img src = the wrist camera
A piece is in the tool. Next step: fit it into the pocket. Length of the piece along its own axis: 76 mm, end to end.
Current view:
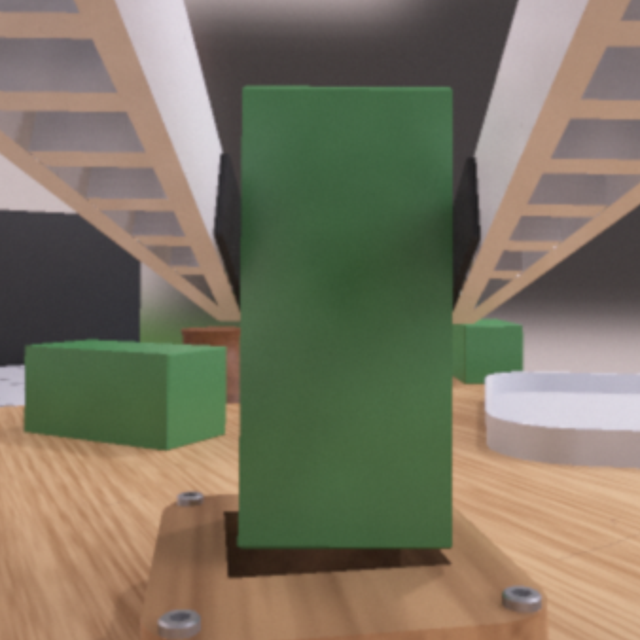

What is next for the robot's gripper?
Turn the piece 10° anticlockwise, as seen from its back end. Move the piece 3.5 mm to the left. Then push it straight in.
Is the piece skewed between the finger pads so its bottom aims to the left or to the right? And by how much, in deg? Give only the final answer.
right, 1°
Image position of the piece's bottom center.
(345, 517)
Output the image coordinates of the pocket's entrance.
(326, 535)
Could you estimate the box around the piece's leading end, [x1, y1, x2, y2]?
[241, 491, 448, 549]
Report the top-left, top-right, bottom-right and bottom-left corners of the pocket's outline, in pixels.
(223, 511), (400, 502), (452, 564), (227, 578)
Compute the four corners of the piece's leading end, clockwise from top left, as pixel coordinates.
(263, 491), (427, 492), (448, 549), (241, 548)
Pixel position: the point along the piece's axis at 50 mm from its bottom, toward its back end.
(346, 246)
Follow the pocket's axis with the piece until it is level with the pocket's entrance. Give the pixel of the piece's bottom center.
(345, 535)
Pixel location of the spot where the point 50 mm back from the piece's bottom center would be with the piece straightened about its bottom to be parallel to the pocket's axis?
(345, 246)
